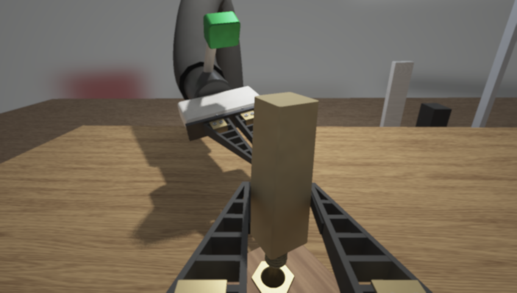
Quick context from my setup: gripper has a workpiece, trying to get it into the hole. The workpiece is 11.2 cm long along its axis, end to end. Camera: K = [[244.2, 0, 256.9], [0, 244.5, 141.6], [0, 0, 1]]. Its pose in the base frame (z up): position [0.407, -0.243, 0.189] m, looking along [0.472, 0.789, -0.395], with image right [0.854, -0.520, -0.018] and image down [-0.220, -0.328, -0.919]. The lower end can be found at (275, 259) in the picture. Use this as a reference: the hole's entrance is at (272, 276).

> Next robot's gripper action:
Move the workpiece 1.8 mm left and 4.1 mm farther from the camera. Then push it straight in.

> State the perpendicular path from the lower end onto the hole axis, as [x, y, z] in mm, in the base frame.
[0.9, 4.4, 0.0]

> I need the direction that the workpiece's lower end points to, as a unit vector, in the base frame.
[-0.03, 0.02, -1.00]

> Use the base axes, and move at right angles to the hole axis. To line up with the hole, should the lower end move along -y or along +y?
+y

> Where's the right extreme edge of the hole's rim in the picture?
(284, 277)

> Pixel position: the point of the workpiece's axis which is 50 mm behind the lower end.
(279, 199)

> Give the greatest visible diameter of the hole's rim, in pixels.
23 px

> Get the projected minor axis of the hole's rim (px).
21 px

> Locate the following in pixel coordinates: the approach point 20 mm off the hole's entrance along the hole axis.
(273, 256)

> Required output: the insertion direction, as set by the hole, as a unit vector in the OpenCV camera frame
[0.02, 0.92, 0.39]

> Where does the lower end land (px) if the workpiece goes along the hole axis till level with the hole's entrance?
(275, 281)

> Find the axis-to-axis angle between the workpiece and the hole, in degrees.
1.9°
